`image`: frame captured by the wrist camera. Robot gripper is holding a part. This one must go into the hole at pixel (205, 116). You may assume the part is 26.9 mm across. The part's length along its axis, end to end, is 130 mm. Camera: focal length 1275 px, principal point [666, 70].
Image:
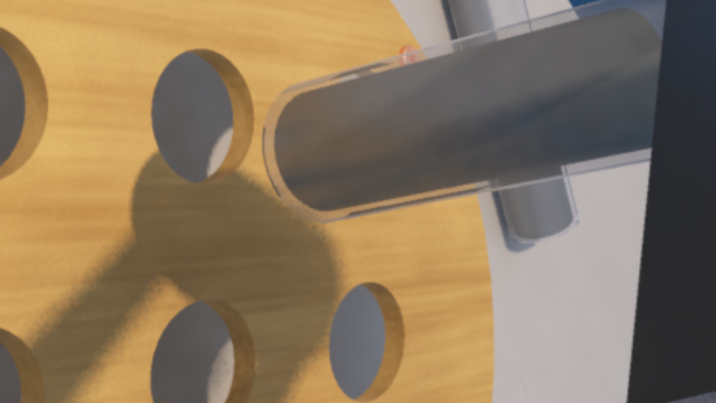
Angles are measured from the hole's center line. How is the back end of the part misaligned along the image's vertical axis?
Tilted up

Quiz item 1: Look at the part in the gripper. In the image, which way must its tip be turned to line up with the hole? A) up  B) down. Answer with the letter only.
A

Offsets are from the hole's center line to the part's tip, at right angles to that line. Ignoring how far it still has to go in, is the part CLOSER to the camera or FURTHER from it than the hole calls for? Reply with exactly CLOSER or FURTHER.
CLOSER

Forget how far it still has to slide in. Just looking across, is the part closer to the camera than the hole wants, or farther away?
closer

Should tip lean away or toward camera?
toward

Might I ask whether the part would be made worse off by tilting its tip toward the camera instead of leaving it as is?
No

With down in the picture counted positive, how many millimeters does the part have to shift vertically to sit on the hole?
-9 mm

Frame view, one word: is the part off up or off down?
down
